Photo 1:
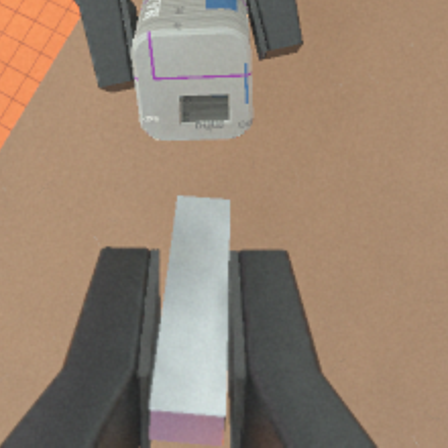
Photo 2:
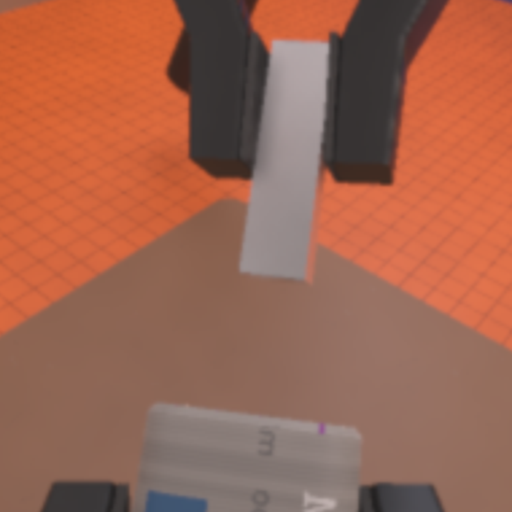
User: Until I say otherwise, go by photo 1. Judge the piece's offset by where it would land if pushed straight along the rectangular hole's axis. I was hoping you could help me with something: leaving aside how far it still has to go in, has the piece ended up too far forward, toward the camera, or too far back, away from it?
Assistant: back
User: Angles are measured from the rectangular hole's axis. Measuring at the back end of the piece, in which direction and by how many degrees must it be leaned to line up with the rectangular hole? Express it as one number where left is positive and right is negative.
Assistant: -2°
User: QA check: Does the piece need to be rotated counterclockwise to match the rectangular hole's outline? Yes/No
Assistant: Yes
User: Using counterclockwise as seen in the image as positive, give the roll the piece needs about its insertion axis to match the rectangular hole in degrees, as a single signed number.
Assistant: 6
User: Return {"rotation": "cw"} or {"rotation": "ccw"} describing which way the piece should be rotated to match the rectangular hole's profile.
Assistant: {"rotation": "ccw"}
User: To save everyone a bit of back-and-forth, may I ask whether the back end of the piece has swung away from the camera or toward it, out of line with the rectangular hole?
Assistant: Toward
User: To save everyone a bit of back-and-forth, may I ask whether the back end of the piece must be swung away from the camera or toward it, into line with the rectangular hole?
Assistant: Away
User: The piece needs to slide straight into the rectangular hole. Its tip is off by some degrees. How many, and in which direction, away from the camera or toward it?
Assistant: 3 degrees, away from the camera.
